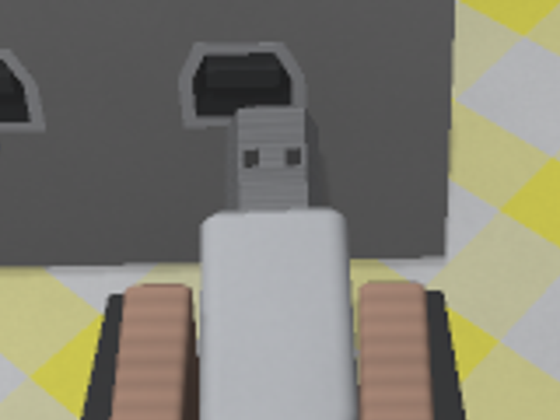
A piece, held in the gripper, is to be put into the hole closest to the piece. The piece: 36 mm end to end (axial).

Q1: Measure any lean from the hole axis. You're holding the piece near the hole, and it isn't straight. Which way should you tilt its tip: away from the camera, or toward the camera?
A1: away
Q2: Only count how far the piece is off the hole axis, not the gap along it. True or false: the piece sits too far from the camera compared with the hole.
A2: True
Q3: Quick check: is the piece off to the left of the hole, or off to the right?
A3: It's off to the right.
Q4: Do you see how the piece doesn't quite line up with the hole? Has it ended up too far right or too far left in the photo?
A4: It's ended up too far right.
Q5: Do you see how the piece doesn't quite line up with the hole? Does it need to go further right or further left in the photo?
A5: It needs to go further left.
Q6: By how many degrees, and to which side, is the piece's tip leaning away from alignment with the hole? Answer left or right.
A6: 2 degrees, left
